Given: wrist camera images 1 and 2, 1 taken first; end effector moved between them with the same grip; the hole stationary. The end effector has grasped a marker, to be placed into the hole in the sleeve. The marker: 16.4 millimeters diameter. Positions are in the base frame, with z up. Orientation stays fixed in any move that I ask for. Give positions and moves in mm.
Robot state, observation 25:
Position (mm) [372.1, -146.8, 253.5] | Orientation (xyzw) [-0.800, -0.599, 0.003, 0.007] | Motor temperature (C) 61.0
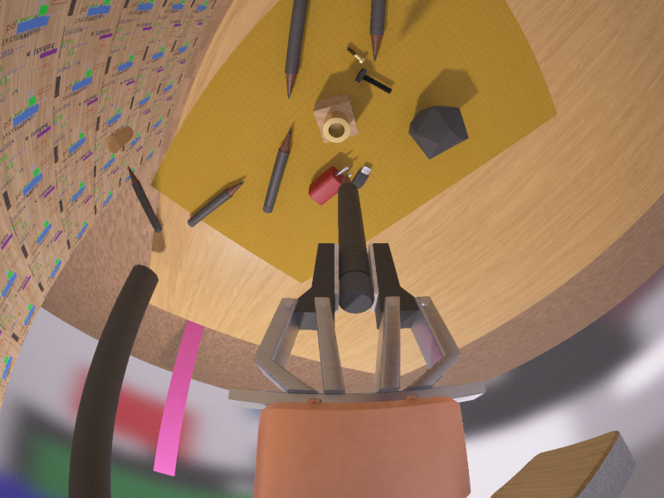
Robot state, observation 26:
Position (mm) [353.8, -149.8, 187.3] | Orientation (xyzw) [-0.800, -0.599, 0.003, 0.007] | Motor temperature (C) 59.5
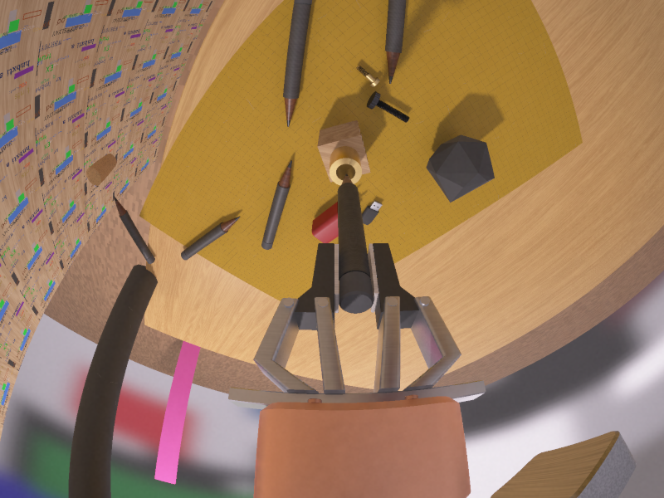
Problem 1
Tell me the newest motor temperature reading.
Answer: 59.5 C
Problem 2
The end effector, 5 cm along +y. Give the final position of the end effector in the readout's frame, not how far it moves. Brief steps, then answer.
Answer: Now at [353.8, -149.8, 187.3]
Move by [0.0, 50.0, 0.0]
x: 353.8 + 0.0 = 353.8
y: -149.8 + 50.0 = -99.8
z: 187.3 + 0.0 = 187.3
=> [353.8, -99.8, 187.3]
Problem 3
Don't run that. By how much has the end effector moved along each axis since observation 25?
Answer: [-18.3, -3.0, -66.2]
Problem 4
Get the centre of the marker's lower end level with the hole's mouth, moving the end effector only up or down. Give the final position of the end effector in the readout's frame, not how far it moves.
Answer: [353.8, -149.8, 184.6]
